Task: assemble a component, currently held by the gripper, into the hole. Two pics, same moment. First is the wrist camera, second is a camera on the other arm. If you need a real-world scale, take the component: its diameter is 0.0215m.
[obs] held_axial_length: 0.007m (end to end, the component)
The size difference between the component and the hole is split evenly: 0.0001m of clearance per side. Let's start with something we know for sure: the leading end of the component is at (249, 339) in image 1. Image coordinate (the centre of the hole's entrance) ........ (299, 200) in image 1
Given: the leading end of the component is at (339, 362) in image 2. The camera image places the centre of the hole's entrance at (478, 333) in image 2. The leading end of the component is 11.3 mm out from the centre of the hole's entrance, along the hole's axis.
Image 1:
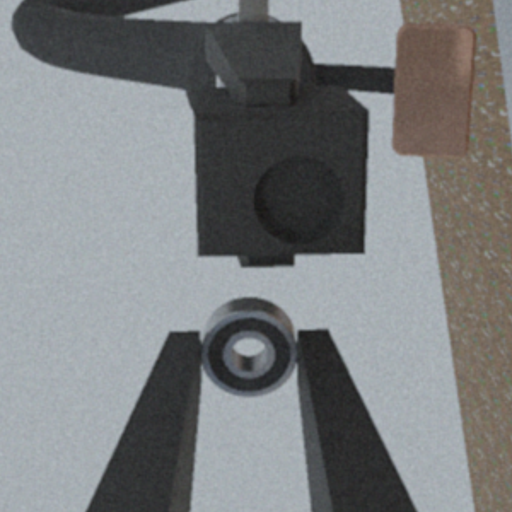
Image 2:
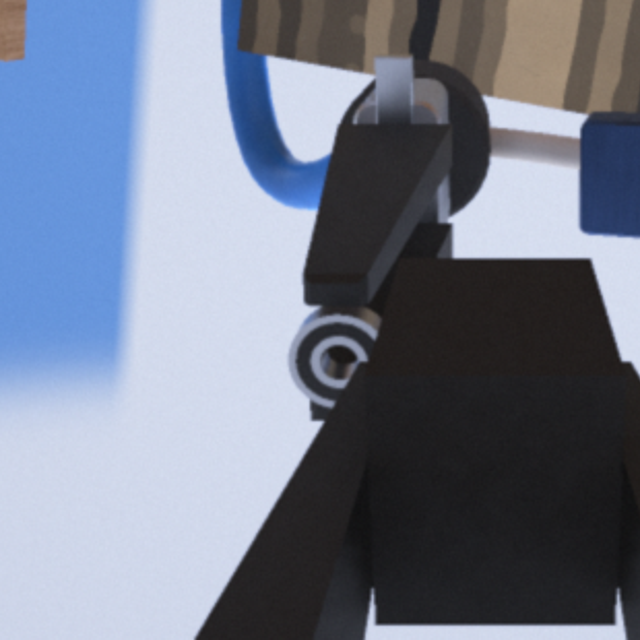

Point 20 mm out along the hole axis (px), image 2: (480, 290)
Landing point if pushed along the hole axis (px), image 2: (328, 391)
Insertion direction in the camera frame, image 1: [-0.03, -0.23, 0.97]
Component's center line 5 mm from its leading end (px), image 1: (249, 351)

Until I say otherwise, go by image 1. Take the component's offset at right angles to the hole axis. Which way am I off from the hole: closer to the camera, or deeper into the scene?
Deeper into the scene.

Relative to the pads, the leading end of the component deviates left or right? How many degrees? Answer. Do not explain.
0 deg

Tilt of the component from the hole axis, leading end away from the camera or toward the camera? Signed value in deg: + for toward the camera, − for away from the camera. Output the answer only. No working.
0
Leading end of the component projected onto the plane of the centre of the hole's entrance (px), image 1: (248, 316)
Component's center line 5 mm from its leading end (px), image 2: (343, 351)
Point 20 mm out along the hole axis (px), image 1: (308, 230)
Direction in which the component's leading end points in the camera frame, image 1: [-0.02, -0.24, 0.97]

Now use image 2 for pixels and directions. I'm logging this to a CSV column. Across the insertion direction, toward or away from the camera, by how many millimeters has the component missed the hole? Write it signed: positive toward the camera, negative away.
-18.6

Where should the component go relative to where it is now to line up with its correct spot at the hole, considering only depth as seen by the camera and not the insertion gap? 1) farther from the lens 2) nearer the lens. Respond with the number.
2
